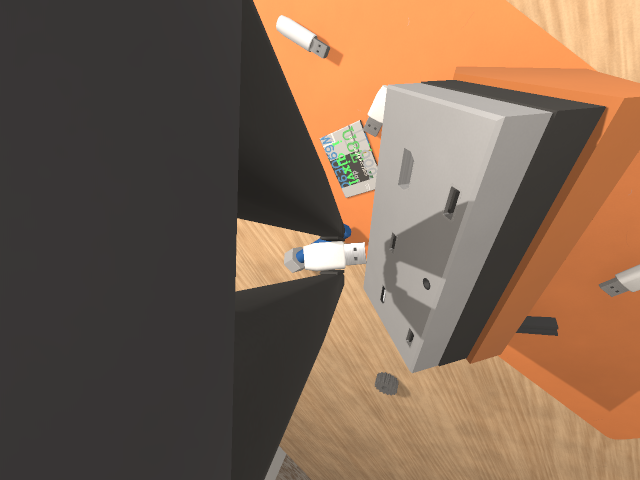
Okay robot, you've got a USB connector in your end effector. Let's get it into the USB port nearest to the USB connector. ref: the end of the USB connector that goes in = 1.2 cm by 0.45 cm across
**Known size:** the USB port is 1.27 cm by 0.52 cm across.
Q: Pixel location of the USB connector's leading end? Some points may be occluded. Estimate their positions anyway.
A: [364, 252]
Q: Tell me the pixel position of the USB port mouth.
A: [392, 243]
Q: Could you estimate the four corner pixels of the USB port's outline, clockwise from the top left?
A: [392, 231], [396, 236], [393, 254], [389, 249]
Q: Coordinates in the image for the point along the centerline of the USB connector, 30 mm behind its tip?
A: [311, 257]
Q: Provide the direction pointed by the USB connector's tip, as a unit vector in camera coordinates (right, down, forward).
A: [0.99, -0.08, 0.08]
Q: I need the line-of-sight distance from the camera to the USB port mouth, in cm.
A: 16.7 cm
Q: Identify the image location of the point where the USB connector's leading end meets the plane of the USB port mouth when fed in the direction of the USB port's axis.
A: [395, 247]
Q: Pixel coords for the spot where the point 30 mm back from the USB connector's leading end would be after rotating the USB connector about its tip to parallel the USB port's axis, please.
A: [312, 262]
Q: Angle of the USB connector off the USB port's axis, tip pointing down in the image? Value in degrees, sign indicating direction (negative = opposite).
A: +6
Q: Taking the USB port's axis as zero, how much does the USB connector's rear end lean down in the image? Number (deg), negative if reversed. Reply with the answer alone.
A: -6
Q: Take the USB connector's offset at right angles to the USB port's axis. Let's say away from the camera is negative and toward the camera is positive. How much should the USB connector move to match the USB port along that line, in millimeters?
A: -3 mm
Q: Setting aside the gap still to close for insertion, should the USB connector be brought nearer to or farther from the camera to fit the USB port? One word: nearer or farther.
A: farther
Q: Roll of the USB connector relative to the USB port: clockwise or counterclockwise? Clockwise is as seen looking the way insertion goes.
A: counterclockwise
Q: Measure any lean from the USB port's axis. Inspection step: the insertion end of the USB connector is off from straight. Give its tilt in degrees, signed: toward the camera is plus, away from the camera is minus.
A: 7°
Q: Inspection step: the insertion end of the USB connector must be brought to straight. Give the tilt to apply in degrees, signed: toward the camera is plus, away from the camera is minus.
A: -7°
